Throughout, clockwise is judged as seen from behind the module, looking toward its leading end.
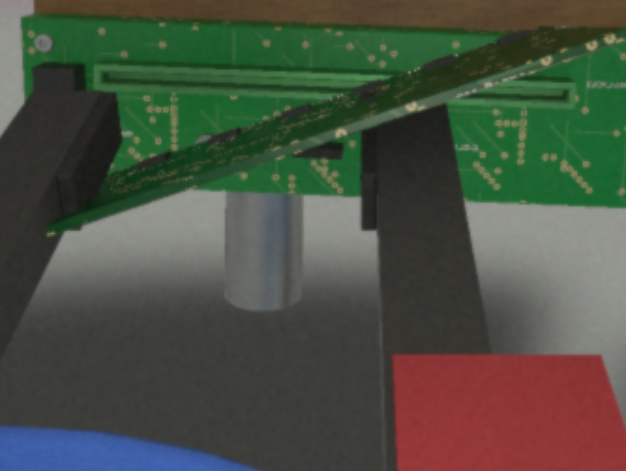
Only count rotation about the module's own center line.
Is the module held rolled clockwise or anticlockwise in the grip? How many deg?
18.9° anticlockwise
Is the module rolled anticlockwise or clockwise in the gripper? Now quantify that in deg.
18.9° anticlockwise
